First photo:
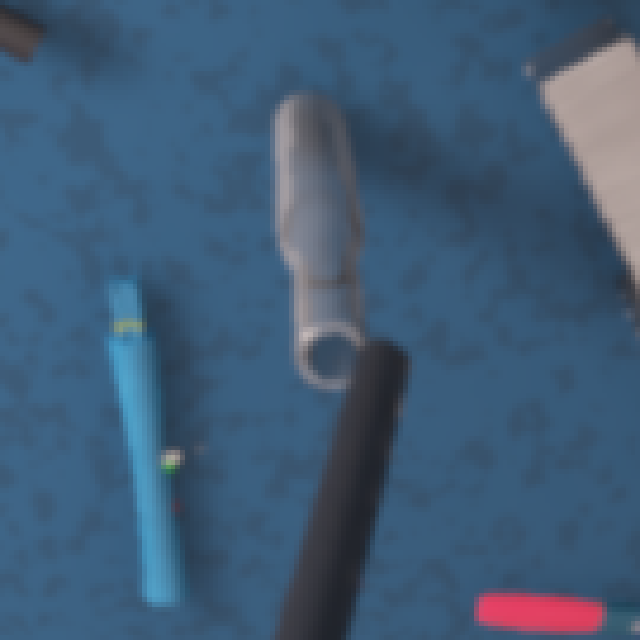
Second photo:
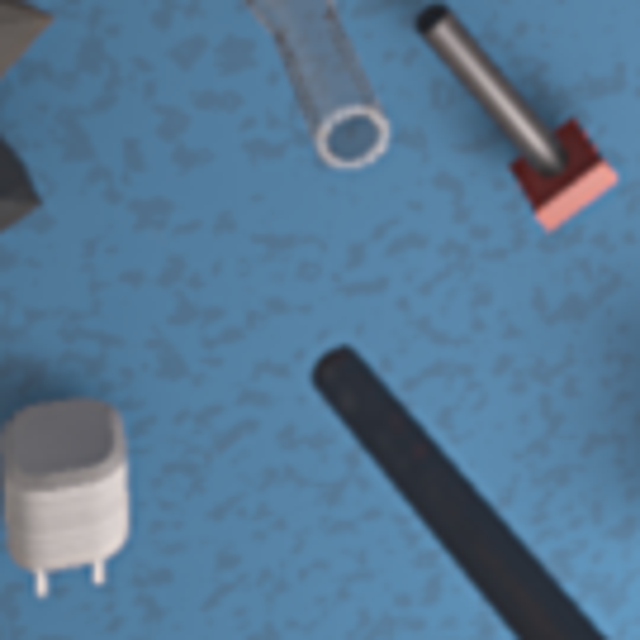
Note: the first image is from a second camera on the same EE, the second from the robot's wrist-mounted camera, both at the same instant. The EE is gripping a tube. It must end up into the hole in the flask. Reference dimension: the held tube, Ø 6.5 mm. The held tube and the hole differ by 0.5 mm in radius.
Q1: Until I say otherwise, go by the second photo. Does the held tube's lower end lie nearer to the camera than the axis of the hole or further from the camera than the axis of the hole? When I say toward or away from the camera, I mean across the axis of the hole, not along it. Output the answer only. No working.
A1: further
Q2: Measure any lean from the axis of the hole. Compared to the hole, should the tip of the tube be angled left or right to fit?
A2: Right.
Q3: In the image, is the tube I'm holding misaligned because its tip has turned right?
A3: No
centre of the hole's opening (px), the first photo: x=333, y=357
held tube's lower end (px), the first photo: x=382, y=364
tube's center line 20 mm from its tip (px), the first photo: x=352, y=482
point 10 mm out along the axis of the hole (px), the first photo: x=336, y=393
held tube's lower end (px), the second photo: x=335, y=368
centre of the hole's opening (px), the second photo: x=353, y=138
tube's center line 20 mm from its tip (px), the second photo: x=423, y=474
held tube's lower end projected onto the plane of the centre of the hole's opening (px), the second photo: x=285, y=218
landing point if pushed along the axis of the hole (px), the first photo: x=365, y=260
